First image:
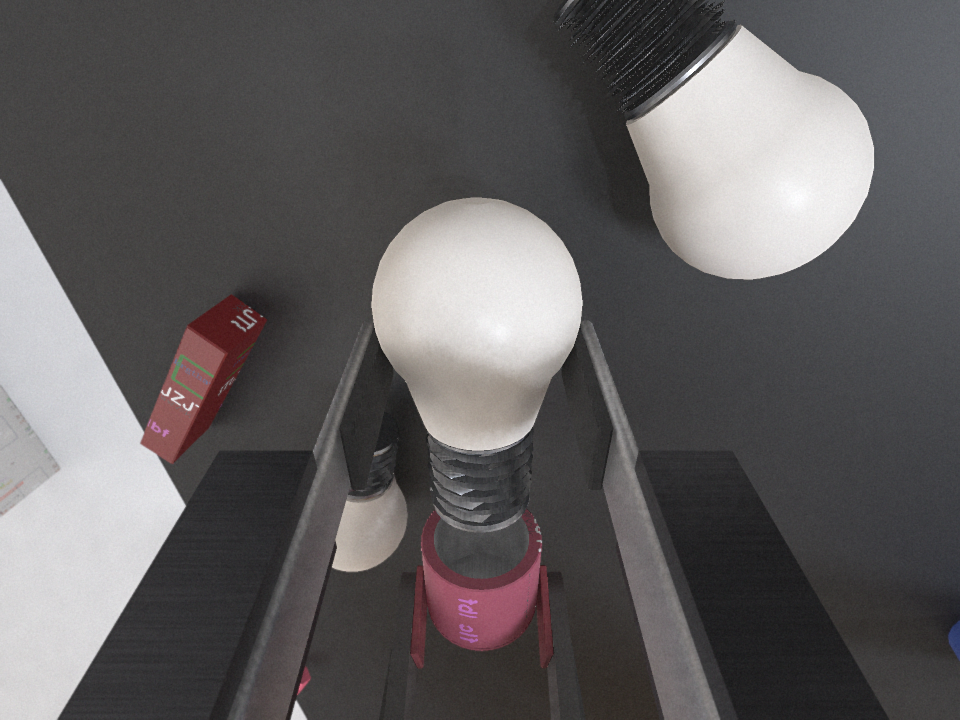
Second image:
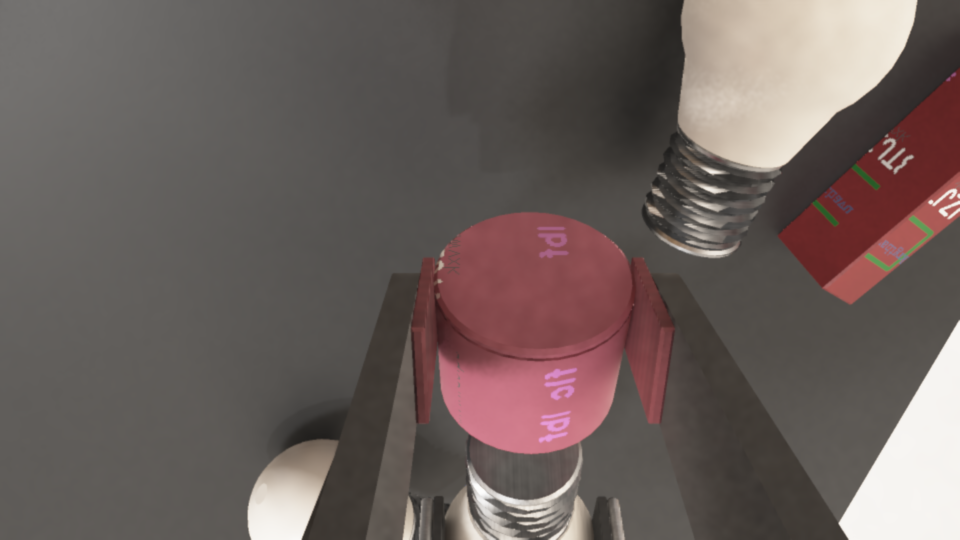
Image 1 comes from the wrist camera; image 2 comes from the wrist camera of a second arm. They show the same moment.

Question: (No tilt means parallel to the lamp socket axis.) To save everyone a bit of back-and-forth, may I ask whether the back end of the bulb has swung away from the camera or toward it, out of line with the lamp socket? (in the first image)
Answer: Away
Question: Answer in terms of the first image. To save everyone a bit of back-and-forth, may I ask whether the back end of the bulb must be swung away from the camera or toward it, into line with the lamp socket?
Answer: Toward
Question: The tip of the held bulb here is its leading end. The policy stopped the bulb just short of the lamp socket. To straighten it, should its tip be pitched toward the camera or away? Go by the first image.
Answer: Its tip should be pitched away from the camera.
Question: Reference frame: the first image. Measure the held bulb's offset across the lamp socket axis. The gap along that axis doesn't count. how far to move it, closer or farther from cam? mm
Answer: farther, 3.5 mm
